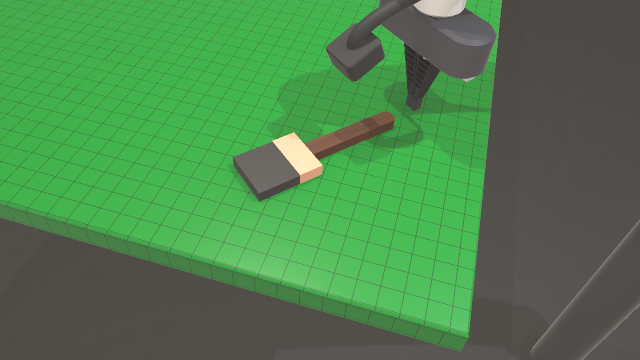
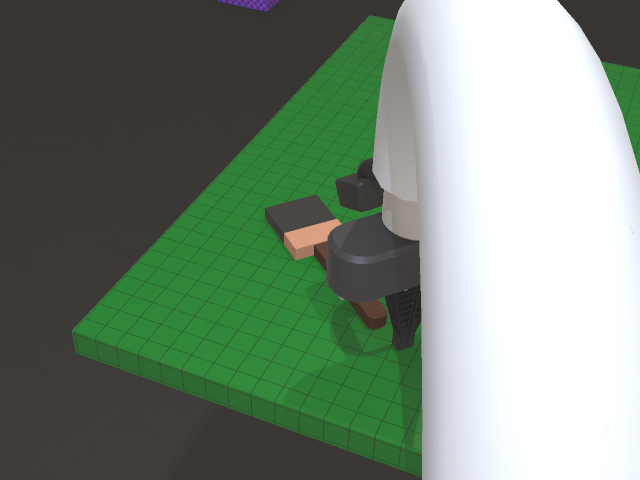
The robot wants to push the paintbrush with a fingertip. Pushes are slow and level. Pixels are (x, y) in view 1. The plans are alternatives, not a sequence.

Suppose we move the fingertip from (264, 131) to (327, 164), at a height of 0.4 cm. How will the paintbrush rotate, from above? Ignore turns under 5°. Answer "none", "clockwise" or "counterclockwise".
none

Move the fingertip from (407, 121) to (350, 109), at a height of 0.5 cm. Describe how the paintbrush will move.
It slides, and turns counterclockwise by about 20° (seen from above).

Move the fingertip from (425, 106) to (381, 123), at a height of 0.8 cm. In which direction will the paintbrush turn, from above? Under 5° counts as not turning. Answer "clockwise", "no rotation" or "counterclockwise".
no rotation
